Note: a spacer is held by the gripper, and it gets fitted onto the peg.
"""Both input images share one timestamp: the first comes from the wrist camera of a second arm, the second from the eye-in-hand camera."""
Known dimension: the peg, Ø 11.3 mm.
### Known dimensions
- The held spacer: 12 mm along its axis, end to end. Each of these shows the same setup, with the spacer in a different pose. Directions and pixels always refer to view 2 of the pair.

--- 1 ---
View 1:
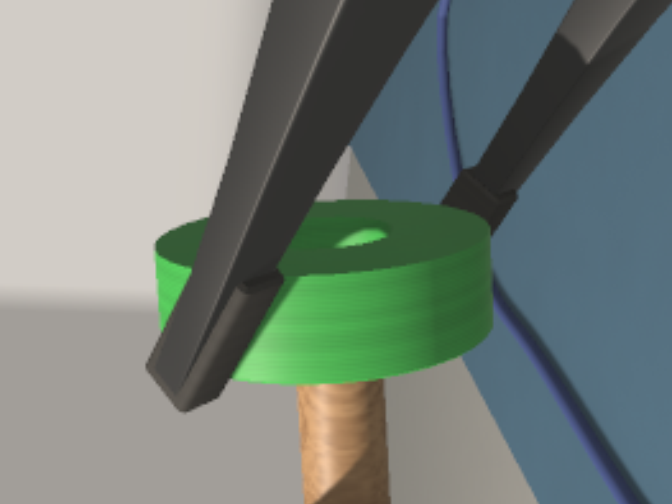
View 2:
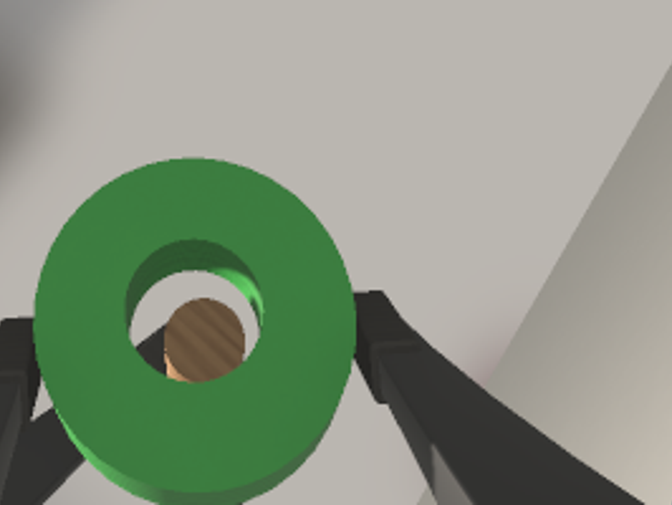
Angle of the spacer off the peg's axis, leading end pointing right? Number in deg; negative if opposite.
0

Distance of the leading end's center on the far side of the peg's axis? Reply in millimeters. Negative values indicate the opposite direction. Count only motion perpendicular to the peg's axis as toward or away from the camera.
0.5

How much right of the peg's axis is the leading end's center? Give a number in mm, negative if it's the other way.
-1.4

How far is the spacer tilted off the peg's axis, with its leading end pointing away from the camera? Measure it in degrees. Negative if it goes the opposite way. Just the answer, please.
0
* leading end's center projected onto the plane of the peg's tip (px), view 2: [194, 336]

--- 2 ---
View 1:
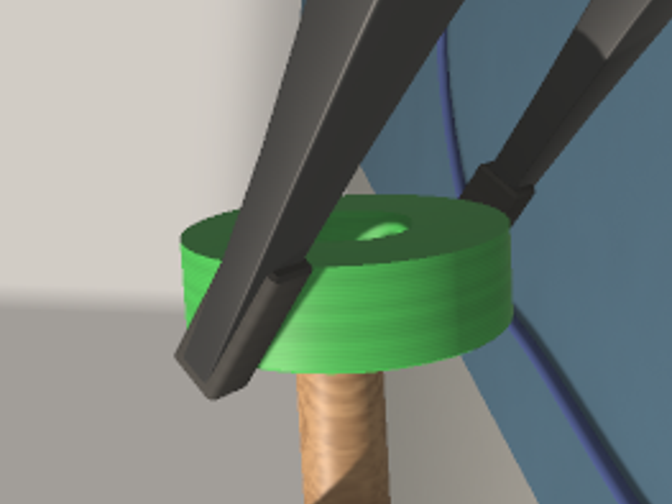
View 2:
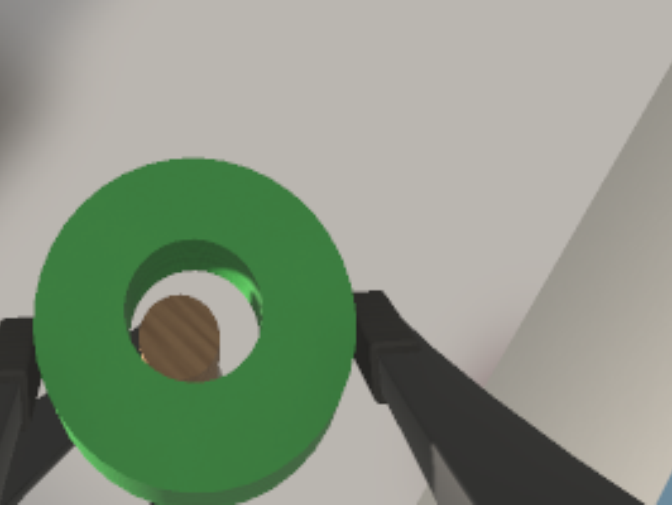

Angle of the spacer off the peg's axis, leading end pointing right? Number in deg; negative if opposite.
0

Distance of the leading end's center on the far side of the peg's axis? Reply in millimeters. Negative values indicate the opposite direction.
-0.2

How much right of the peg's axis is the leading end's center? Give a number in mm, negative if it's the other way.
2.1

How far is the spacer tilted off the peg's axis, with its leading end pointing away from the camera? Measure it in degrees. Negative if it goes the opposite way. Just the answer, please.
0
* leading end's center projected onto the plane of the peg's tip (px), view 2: [194, 336]

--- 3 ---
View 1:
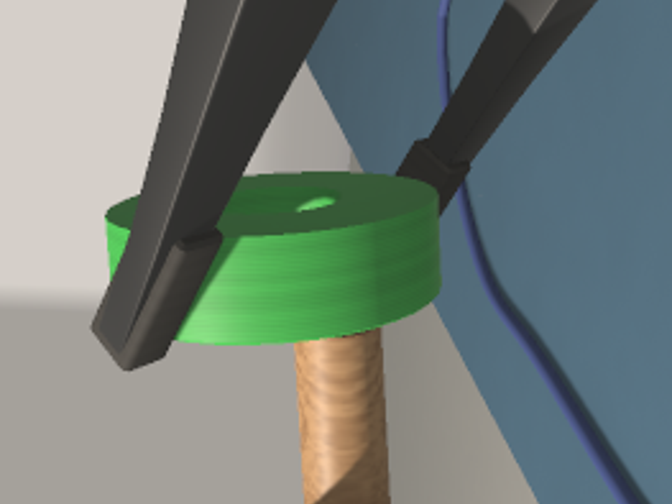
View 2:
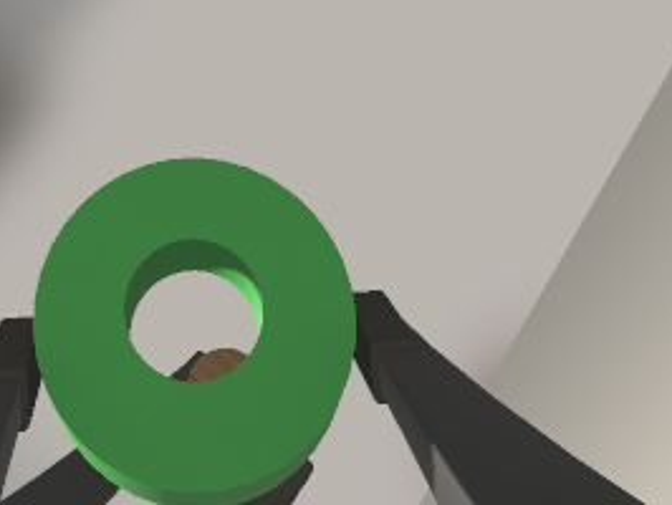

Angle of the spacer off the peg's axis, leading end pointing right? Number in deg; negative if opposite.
0

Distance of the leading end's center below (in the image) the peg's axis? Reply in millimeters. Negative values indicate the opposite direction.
-6.1

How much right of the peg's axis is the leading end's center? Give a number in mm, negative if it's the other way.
-4.3

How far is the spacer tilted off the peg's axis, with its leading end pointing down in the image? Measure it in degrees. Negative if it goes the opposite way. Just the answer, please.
0
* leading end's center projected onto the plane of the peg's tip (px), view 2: [194, 345]

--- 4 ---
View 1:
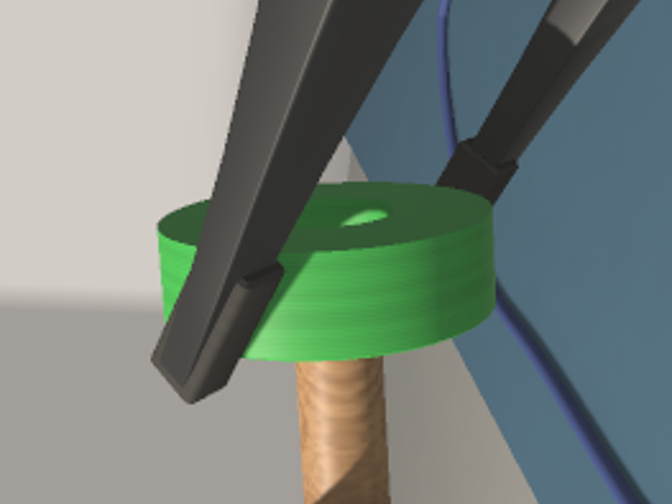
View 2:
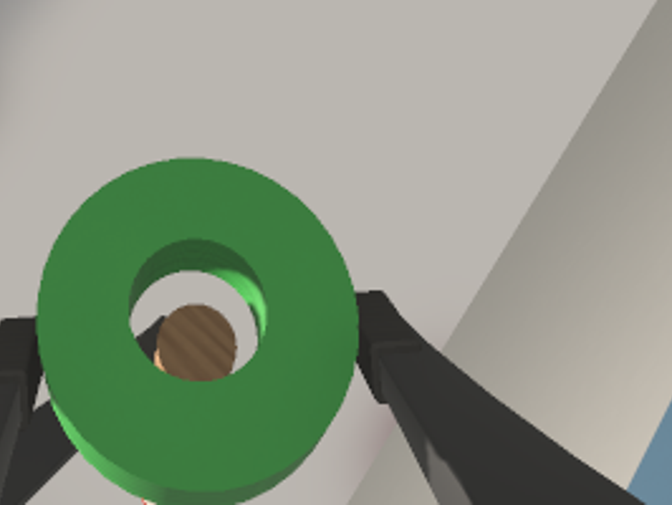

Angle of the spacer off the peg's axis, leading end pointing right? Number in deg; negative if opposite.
0

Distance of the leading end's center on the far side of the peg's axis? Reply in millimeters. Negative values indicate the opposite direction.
0.2

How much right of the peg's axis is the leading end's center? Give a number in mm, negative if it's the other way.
-0.8

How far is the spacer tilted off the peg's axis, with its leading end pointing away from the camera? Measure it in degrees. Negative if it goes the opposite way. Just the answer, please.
0
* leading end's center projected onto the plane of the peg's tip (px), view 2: [191, 342]
